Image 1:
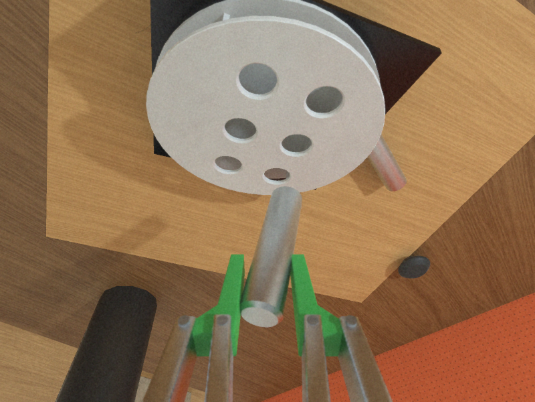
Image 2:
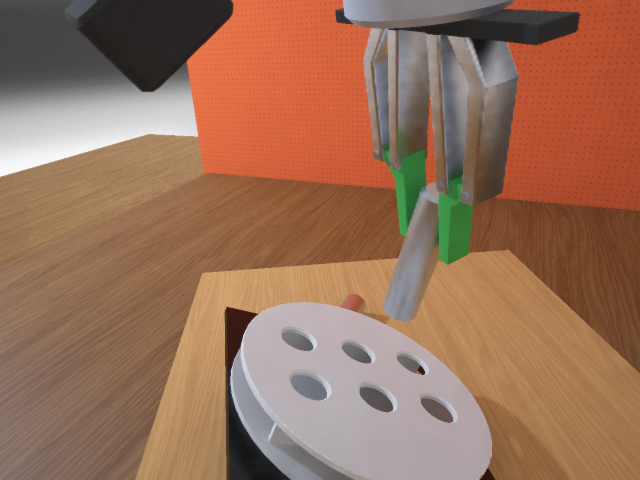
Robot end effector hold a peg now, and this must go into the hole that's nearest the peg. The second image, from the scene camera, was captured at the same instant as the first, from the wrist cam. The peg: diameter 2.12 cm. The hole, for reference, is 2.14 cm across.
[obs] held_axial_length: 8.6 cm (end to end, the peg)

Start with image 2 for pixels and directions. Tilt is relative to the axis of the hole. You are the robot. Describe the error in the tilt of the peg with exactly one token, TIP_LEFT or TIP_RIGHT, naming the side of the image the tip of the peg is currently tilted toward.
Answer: TIP_RIGHT

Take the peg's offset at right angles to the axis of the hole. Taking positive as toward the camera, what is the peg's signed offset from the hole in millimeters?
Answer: -4.9 mm

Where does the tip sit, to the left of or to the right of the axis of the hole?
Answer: right

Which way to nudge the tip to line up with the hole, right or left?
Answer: left

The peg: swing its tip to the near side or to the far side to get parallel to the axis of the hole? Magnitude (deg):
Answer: 20° to the near side

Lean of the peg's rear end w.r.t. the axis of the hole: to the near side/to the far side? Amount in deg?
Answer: 20° to the near side
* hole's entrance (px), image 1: (296, 146)
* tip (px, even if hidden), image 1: (287, 197)
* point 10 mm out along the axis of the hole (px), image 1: (296, 157)
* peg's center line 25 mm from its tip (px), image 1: (281, 222)
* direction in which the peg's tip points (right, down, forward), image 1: [0.20, -0.64, 0.74]
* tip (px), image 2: (399, 310)
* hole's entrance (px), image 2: (358, 351)
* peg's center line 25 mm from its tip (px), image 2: (409, 281)
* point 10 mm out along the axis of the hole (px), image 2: (364, 338)
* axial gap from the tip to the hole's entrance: 35.2 mm
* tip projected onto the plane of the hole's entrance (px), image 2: (376, 356)
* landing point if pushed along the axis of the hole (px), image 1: (287, 155)
